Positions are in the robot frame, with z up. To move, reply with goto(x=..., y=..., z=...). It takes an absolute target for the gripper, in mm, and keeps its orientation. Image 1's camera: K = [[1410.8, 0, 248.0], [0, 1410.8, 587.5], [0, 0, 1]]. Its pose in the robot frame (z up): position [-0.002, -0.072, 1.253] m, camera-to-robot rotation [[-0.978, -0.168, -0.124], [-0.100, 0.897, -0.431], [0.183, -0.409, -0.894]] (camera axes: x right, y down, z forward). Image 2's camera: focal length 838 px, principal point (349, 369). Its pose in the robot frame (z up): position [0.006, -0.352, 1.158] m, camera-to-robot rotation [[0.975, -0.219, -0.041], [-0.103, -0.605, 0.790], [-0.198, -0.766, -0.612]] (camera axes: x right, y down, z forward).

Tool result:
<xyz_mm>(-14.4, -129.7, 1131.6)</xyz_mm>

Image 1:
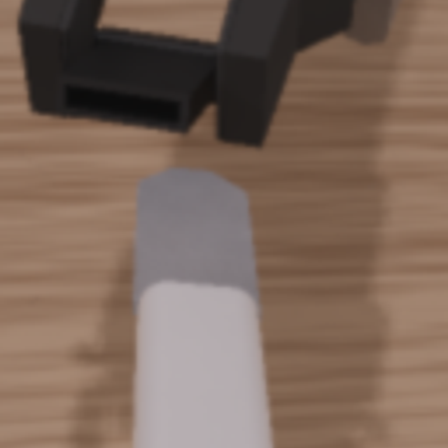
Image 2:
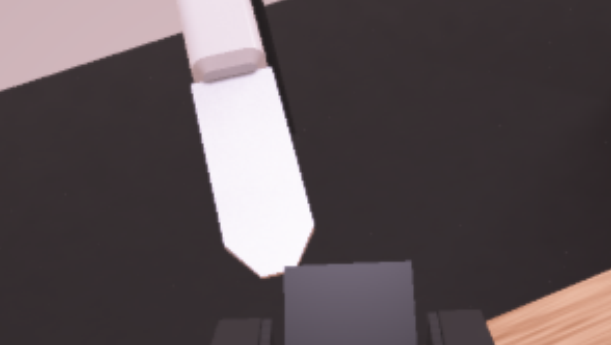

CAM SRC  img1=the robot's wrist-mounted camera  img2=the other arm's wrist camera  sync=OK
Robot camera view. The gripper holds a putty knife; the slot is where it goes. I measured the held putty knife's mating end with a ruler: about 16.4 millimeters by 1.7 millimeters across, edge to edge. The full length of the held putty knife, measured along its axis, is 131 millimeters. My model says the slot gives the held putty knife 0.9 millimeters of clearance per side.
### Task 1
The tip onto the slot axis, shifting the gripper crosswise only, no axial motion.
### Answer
goto(x=-1.6, y=-134.9, z=1135.9)
